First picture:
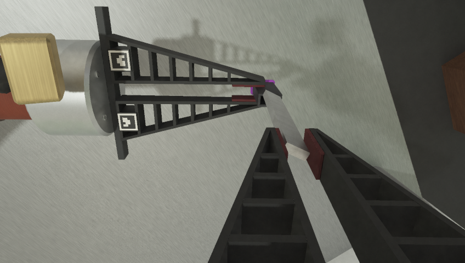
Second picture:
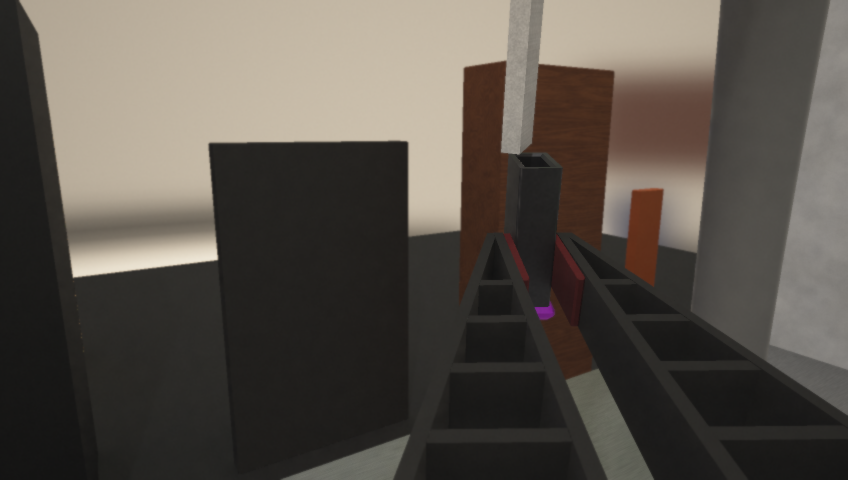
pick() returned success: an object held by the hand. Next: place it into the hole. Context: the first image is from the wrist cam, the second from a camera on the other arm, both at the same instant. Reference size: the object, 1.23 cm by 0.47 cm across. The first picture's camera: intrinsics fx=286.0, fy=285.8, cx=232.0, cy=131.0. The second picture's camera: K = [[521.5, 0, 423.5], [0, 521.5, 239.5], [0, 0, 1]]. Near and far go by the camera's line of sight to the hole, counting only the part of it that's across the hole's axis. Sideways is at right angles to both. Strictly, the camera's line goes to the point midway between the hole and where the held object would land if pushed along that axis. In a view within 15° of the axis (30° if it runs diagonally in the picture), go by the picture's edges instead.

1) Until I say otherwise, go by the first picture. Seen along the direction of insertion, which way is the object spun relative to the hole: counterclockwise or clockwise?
It's spun clockwise.
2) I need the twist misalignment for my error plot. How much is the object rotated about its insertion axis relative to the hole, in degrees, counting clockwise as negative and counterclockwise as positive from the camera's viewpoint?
-25.0°
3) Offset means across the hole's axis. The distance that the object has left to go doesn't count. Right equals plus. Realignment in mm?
-2.7 mm
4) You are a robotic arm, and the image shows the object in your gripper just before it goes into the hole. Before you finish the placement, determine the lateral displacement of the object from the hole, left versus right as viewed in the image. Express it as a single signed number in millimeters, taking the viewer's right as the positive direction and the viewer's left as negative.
+2.7 mm
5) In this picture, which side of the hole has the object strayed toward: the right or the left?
It has strayed toward the right.
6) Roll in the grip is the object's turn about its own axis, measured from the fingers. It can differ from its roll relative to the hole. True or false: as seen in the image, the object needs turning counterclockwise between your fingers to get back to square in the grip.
True
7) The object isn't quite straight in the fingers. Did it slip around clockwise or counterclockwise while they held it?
It slipped around clockwise, 25.0 degrees.
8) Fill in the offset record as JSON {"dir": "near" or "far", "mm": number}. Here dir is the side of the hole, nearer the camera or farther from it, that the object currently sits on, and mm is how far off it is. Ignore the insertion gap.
{"dir": "near", "mm": 3.7}
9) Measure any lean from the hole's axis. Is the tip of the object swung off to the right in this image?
Yes.
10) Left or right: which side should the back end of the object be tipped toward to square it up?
Right
